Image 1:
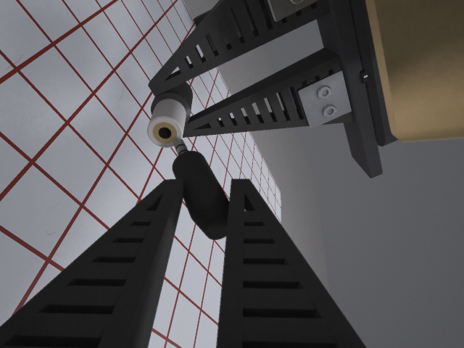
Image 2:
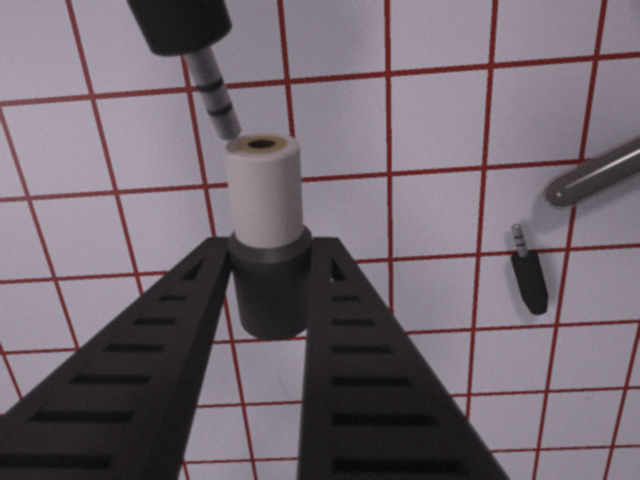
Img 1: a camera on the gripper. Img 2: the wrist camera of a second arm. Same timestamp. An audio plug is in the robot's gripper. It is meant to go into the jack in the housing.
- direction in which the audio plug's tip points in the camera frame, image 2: [0.17, 0.65, 0.74]
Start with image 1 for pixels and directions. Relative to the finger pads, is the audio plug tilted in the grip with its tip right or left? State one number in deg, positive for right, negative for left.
-24
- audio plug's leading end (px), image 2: (230, 135)
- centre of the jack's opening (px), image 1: (164, 133)
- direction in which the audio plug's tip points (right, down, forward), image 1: [-0.36, -0.56, 0.74]
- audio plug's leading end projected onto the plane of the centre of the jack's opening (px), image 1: (178, 138)
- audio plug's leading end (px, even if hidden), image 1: (178, 142)
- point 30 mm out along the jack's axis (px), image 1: (149, 190)
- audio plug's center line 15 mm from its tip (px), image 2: (187, 27)
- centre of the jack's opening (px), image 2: (261, 144)
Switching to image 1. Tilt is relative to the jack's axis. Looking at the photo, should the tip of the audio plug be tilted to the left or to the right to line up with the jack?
To the right.
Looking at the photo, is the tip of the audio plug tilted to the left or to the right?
To the left.
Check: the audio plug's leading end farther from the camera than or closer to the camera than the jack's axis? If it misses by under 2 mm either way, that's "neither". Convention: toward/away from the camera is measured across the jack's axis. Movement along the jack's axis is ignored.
neither
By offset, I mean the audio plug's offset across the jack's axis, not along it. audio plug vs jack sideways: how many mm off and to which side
4.8 mm, right
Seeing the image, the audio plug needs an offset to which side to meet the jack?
The left
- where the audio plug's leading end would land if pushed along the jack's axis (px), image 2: (233, 151)
